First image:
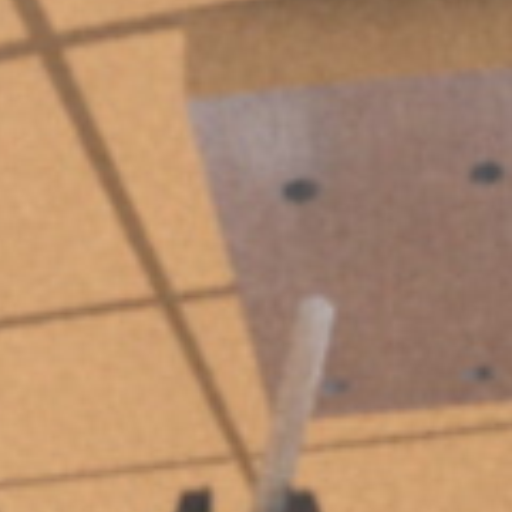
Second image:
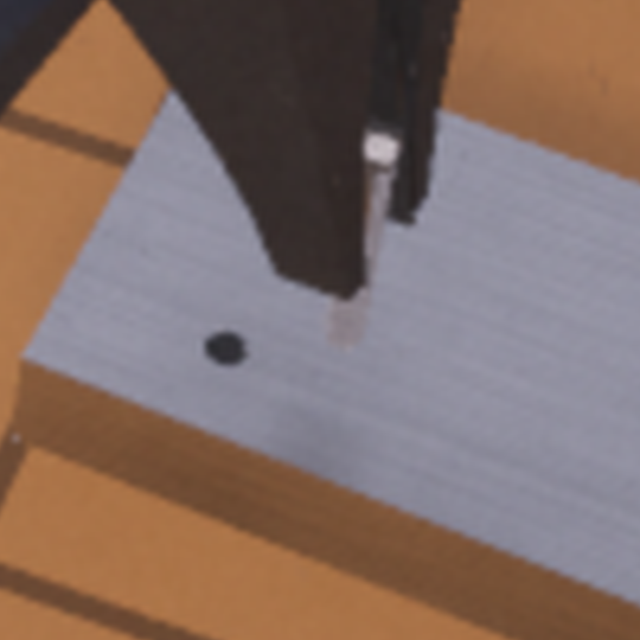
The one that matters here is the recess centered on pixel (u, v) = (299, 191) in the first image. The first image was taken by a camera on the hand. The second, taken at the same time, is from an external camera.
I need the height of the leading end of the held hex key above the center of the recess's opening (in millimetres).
8.8
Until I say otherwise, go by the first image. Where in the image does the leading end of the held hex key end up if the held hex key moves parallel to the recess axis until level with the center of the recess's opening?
(313, 245)
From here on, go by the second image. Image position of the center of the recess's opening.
(226, 348)
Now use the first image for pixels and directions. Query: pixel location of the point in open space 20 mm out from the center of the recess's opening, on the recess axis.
(309, 337)
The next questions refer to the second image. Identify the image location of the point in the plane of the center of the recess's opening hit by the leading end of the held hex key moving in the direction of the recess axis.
(331, 385)
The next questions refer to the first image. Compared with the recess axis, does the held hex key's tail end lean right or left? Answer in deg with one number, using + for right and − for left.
-15
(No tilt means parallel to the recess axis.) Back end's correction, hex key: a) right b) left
a
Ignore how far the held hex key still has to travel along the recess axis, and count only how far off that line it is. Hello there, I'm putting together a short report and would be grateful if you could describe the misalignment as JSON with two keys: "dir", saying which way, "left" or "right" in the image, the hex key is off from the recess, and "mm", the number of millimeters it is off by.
{"dir": "right", "mm": 1.1}
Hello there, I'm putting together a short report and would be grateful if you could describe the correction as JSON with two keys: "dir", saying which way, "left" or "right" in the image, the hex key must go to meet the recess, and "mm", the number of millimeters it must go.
{"dir": "left", "mm": 1.1}
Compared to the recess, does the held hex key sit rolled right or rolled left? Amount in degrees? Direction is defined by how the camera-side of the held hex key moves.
Unclear from this view: somewhere between 29° left and 6° right. I'd look again from closer, or from another side.
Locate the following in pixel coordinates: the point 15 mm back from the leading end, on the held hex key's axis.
(291, 415)
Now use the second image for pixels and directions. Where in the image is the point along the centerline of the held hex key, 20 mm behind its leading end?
(356, 249)
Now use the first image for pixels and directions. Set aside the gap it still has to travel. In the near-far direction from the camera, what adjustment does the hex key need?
Move it nearer the camera.
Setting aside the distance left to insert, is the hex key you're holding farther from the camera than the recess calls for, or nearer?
Farther
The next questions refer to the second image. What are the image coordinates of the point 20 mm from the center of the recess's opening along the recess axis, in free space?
(251, 224)
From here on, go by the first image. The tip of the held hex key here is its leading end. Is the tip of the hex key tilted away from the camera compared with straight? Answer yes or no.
no
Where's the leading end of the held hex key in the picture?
(317, 304)
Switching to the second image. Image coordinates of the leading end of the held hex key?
(343, 332)
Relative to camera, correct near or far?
Far
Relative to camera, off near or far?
Near
